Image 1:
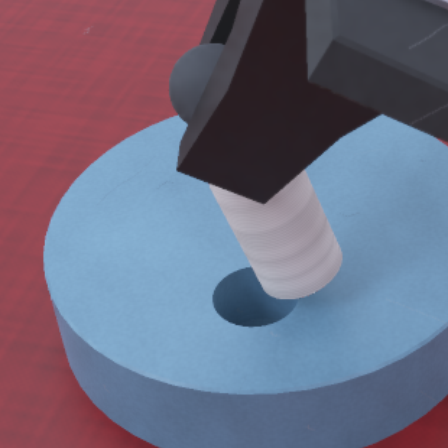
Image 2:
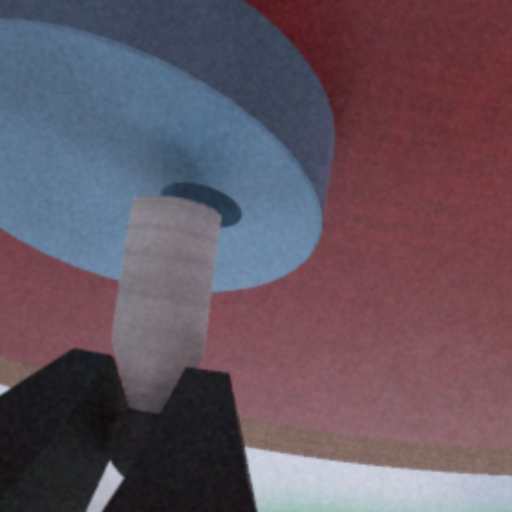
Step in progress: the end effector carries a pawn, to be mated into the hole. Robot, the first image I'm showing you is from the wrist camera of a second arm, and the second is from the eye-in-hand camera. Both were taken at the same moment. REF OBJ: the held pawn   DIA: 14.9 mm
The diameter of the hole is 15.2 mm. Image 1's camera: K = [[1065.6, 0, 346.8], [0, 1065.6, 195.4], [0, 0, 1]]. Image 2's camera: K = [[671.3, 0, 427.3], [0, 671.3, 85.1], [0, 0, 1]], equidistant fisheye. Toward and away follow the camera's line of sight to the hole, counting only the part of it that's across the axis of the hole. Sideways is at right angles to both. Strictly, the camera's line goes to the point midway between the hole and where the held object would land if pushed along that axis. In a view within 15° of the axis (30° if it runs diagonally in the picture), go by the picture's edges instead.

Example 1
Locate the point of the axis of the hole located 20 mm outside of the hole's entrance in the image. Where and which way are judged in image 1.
(246, 207)

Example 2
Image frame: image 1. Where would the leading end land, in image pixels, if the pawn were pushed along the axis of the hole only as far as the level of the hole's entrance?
(303, 292)

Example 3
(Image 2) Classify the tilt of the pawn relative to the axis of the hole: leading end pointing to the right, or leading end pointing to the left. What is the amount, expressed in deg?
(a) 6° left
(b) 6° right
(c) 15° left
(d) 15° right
a

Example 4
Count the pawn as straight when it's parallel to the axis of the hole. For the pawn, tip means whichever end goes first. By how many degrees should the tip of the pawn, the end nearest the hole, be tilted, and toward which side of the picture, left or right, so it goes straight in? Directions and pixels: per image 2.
6° to the right

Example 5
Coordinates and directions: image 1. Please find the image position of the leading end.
(302, 269)

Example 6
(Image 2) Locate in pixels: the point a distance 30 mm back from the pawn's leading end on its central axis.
(153, 389)

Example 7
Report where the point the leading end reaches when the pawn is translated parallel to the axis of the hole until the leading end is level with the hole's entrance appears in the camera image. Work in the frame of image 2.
(185, 179)

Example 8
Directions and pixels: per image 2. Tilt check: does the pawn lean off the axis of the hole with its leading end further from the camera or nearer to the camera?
nearer

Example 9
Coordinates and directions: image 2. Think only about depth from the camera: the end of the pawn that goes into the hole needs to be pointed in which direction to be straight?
Away from the camera

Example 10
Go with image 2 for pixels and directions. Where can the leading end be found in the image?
(177, 206)

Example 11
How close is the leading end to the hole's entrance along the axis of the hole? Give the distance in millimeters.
5 mm

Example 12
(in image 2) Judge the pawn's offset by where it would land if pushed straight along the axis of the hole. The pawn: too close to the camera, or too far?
Too close

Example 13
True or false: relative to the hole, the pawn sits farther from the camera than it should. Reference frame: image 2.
False

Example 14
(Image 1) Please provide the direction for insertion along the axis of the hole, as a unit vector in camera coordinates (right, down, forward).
[0.02, 0.78, 0.63]

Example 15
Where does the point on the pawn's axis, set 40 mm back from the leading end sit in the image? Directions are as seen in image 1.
(211, 83)

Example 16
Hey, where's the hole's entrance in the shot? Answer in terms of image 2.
(200, 206)

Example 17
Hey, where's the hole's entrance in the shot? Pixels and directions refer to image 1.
(255, 295)

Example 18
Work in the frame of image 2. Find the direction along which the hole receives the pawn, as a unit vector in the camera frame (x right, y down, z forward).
[0.04, -0.74, 0.67]

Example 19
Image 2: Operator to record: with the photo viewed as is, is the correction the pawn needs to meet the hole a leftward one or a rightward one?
Rightward

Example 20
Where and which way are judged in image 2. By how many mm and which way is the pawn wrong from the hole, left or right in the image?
4 mm left

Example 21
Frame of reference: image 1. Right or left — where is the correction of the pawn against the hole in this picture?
Left

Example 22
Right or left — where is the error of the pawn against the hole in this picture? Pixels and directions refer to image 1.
Right
